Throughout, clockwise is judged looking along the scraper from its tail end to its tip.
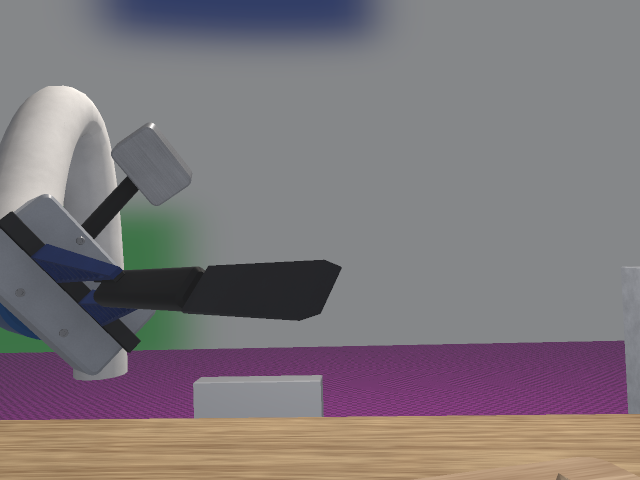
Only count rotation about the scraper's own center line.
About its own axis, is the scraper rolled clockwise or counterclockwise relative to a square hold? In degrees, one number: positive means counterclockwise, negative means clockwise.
-10.7
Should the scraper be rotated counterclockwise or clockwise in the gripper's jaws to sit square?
counterclockwise
